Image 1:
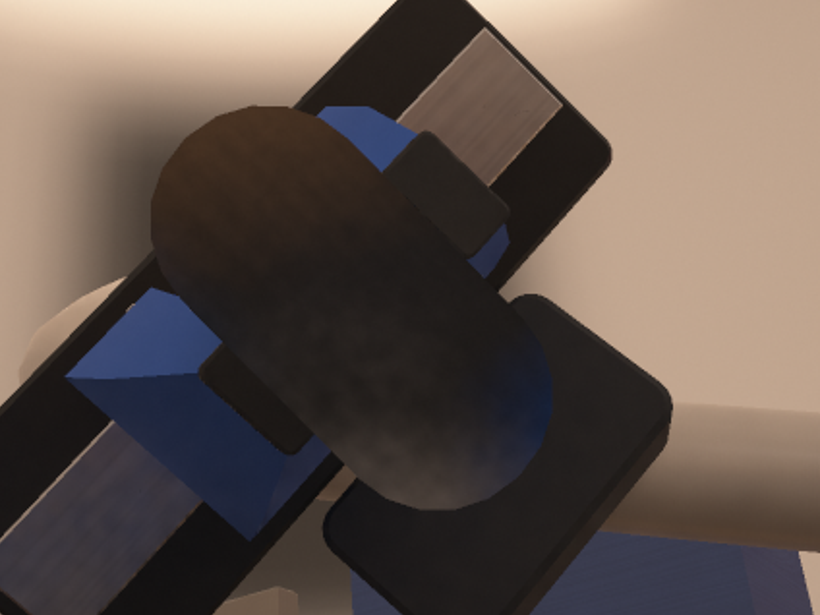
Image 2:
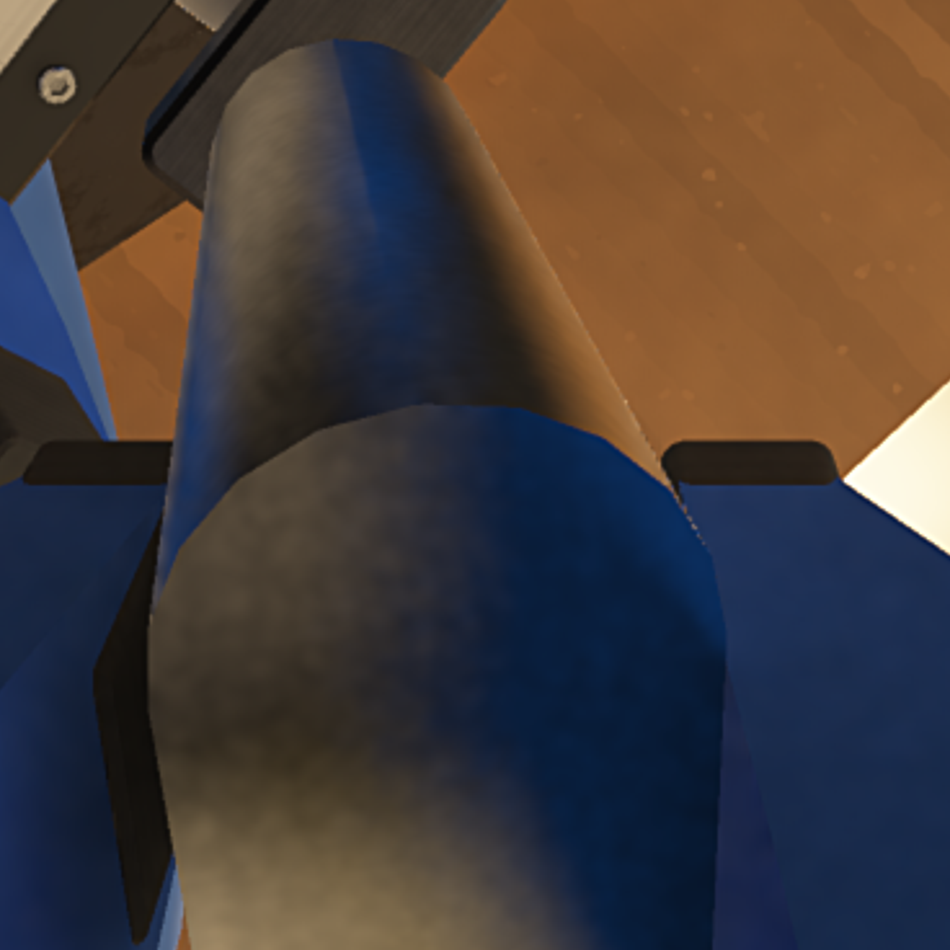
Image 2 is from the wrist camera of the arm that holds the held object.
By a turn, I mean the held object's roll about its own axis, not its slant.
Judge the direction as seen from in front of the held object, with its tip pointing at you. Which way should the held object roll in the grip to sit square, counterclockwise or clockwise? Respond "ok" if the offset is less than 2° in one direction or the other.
counterclockwise
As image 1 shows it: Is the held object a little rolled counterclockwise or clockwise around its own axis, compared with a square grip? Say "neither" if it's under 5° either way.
neither
